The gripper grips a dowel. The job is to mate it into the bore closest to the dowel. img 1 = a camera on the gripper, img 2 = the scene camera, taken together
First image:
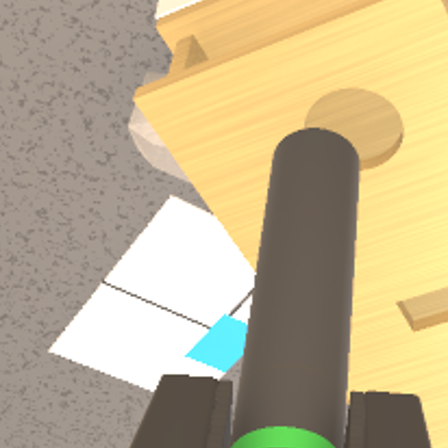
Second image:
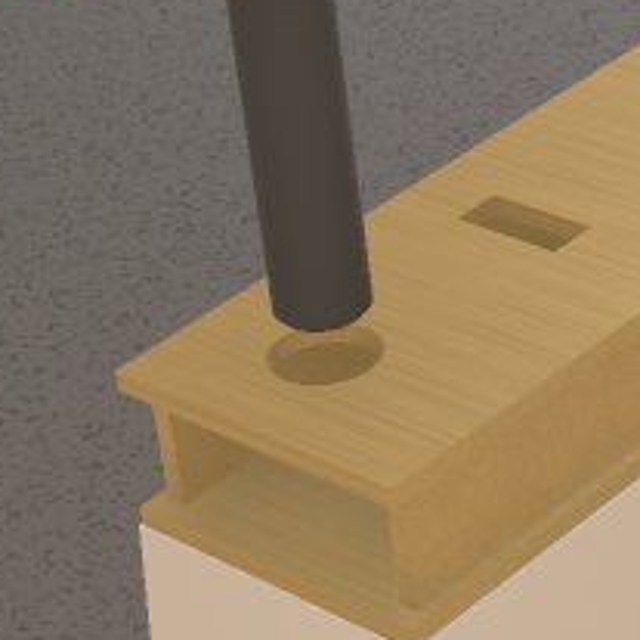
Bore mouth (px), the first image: (353, 130)
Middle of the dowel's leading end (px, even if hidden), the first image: (316, 160)
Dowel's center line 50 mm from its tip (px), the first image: (290, 415)
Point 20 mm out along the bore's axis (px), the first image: (348, 211)
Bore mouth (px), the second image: (325, 353)
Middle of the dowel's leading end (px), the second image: (323, 309)
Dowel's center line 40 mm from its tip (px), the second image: (283, 19)
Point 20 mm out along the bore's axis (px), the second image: (306, 217)
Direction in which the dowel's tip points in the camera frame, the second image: [0.10, 0.85, 0.52]
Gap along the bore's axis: 9.6 mm
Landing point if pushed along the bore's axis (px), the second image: (332, 373)
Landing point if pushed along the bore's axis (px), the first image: (320, 123)

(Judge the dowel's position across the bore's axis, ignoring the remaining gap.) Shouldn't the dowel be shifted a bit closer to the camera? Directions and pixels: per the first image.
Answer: No

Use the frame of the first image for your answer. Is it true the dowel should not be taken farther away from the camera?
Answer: No
